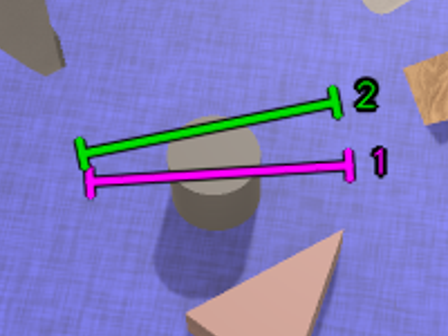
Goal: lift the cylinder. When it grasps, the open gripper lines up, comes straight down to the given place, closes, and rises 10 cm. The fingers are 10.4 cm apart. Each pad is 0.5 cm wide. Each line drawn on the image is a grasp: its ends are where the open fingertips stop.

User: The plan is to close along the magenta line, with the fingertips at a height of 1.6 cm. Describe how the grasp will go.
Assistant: It's held firmly, and lifts cleanly.
